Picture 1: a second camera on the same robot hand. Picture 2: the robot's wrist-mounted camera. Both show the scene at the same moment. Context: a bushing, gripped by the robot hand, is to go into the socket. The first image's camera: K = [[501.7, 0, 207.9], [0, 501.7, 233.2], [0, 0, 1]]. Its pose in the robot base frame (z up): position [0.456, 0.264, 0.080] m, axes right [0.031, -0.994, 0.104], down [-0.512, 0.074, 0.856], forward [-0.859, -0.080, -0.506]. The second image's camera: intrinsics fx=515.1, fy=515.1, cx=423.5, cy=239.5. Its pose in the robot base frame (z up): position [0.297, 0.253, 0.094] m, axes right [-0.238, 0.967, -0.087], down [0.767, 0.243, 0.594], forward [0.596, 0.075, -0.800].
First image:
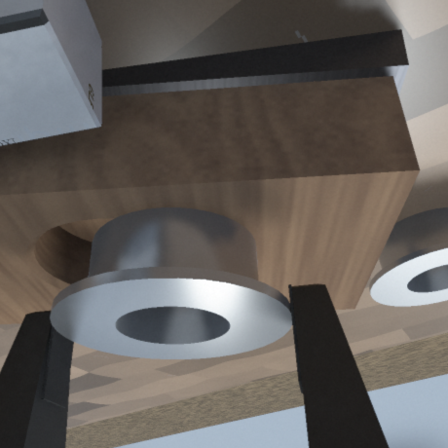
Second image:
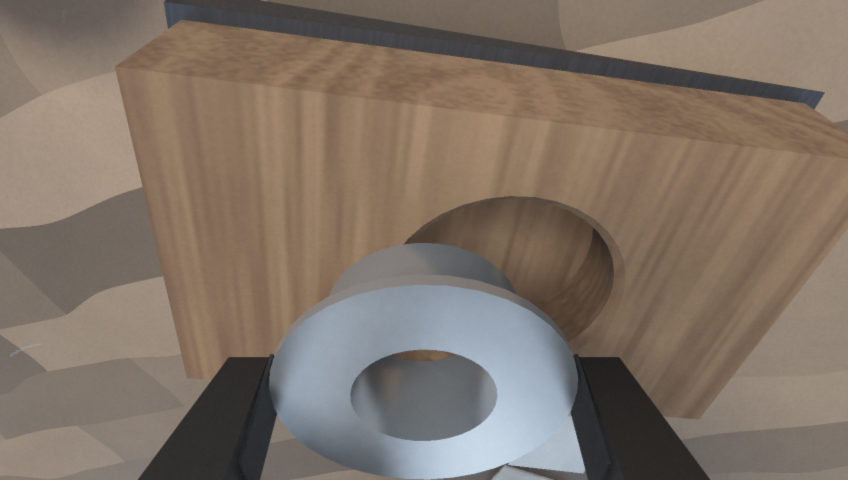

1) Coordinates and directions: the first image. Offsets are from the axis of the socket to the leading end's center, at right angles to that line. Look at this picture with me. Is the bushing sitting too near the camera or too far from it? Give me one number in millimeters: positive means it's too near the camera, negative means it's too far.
+10 mm
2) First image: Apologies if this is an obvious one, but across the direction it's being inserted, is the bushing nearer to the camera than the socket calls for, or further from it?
nearer
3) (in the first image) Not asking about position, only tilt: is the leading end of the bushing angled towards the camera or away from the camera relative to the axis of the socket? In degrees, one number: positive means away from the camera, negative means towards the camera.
-1
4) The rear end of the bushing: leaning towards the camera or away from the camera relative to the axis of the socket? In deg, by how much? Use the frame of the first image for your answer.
away, 1°
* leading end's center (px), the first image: (175, 250)
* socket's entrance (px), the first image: (121, 266)
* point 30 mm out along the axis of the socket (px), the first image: (110, 404)
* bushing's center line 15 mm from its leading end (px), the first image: (173, 318)
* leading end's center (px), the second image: (423, 319)
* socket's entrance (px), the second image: (503, 296)
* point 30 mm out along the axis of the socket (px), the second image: (532, 460)
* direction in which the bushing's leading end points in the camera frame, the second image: [-0.01, -0.60, 0.80]
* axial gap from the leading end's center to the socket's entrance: 0 mm
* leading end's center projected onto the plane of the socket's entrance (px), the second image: (423, 318)
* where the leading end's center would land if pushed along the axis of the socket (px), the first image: (175, 249)
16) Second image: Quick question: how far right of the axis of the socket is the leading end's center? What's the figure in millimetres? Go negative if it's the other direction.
-14
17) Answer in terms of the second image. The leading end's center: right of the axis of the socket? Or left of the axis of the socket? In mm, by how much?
left, 14 mm
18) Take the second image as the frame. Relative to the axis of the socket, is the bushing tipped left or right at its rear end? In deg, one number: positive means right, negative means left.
+1
